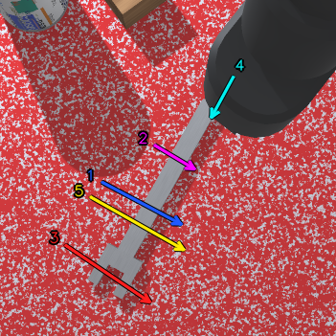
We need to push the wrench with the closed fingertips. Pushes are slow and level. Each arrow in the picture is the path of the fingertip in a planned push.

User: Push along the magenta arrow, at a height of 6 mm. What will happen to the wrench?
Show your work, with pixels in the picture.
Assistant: The push goes from (154, 145) to (194, 168).
In the picture, it goes mostly right.
The center of mass is at (153, 203).
The push's line passes above the center of mass.
Pushing right, above the center of mass, turns it clockwise.
Answer: It slides, and turns clockwise by about 15° (seen from above).
